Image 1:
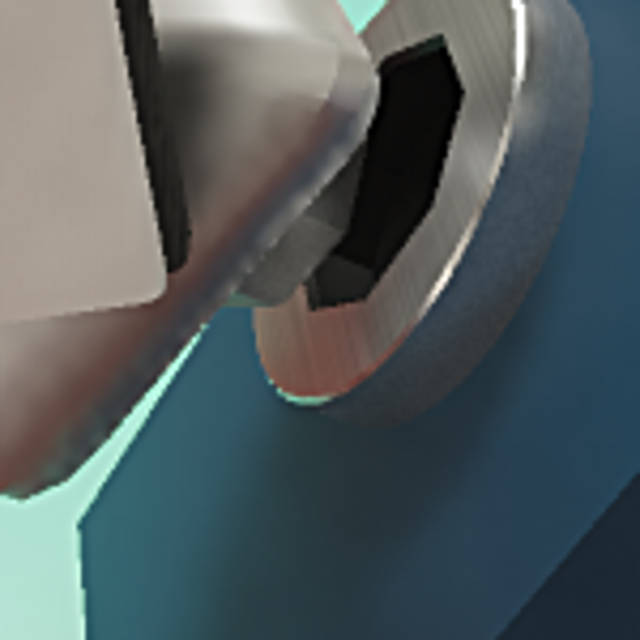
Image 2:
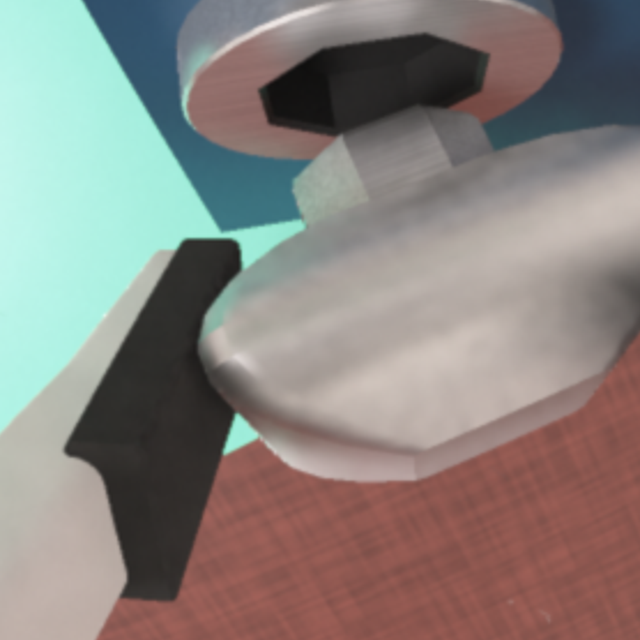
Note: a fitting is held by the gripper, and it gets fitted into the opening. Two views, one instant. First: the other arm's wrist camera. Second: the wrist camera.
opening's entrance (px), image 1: [375, 172]
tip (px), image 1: [278, 191]
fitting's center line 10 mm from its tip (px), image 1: [191, 153]
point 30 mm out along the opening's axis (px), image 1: [73, 40]
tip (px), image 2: [383, 162]
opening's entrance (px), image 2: [375, 90]
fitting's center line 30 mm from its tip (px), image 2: [492, 399]
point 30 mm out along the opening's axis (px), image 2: [422, 354]
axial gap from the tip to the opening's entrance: 0.007 m
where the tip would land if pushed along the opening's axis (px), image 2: [374, 109]
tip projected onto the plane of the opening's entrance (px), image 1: [342, 218]

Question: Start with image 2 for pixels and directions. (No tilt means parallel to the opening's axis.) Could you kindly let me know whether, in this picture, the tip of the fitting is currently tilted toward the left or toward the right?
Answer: The tip is tilted toward the left.

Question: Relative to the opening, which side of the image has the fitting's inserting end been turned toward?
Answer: Left

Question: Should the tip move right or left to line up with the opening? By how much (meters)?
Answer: 0.000 m

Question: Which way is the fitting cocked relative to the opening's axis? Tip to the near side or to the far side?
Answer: far side

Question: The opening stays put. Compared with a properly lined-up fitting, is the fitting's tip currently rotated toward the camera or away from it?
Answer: The tip is rotated 7° away from the camera.

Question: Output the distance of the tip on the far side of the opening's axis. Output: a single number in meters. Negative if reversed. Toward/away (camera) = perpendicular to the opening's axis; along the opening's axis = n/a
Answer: 0.006

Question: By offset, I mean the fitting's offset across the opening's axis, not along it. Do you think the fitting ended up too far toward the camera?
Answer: No
